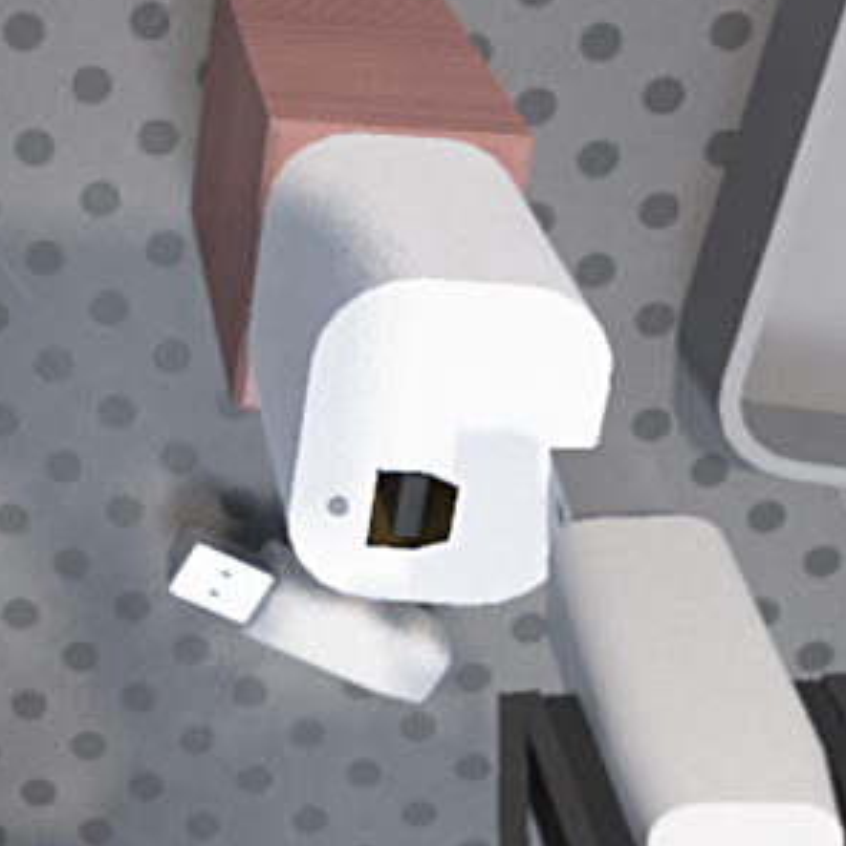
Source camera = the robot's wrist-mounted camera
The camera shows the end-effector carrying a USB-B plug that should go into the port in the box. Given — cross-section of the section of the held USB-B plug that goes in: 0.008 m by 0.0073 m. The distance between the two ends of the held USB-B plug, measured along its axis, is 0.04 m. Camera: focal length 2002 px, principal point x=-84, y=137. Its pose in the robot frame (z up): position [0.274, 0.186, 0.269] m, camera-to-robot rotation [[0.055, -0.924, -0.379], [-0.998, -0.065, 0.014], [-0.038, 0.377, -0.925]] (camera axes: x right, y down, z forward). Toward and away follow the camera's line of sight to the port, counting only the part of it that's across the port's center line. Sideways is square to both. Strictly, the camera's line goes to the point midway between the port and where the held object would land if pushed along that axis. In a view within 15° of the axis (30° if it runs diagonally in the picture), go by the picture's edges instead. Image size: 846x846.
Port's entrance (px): x=412, y=510
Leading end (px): x=597, y=490
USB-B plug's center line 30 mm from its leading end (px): x=699, y=761
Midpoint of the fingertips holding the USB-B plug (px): x=677, y=713
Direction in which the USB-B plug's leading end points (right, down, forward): [0.11, -0.37, 0.92]
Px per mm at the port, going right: 11.3
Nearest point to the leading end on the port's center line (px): x=482, y=711
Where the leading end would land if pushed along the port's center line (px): x=507, y=314
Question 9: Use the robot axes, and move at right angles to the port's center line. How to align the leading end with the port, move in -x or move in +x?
-x
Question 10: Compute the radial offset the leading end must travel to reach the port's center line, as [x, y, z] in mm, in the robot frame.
[-20.2, 5.1, 0.0]
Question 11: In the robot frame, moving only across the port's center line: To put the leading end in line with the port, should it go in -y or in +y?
+y
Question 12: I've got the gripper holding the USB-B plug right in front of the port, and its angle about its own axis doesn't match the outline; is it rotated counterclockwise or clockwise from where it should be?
It's rotated 9° counterclockwise from where it should be.
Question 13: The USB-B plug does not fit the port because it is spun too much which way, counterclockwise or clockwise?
counterclockwise
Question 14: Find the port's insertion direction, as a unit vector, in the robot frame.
[0.00, 0.00, -1.00]
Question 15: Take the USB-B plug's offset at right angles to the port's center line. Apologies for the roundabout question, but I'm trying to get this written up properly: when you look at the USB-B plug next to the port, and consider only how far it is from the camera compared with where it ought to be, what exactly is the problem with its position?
It's too close to the camera
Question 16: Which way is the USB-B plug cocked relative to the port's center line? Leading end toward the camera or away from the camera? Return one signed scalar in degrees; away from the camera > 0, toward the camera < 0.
2
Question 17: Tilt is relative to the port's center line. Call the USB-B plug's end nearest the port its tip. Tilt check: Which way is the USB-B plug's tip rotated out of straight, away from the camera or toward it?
The tip is rotated 2° away from the camera.
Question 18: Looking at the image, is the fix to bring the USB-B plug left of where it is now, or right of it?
The fix is to bring it left.
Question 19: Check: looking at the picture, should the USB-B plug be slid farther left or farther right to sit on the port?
Farther left
